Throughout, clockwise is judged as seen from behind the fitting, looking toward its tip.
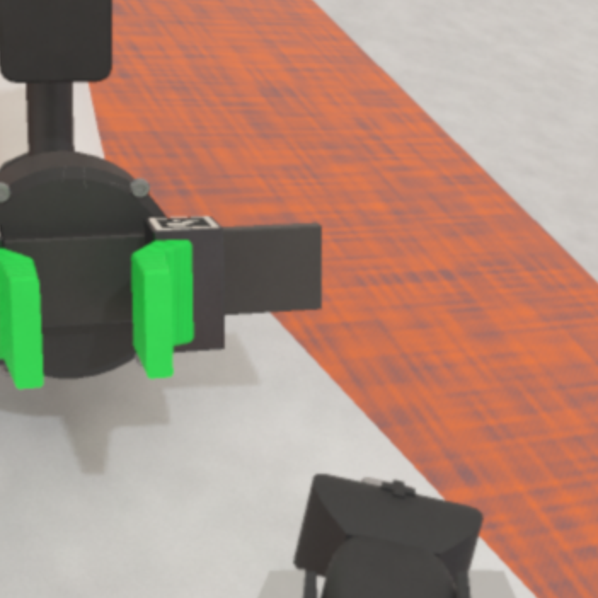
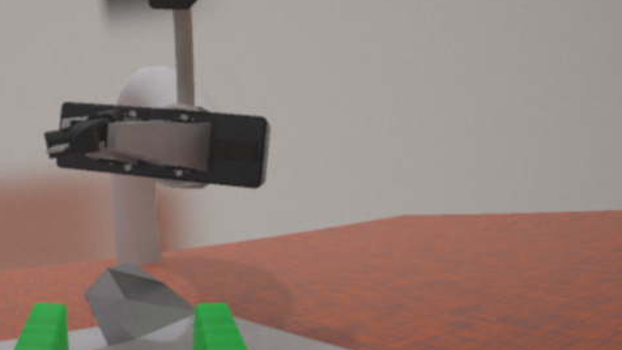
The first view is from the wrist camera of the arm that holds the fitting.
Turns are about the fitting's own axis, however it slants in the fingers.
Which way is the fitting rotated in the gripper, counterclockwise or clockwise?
Clockwise
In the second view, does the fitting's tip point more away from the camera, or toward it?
Toward
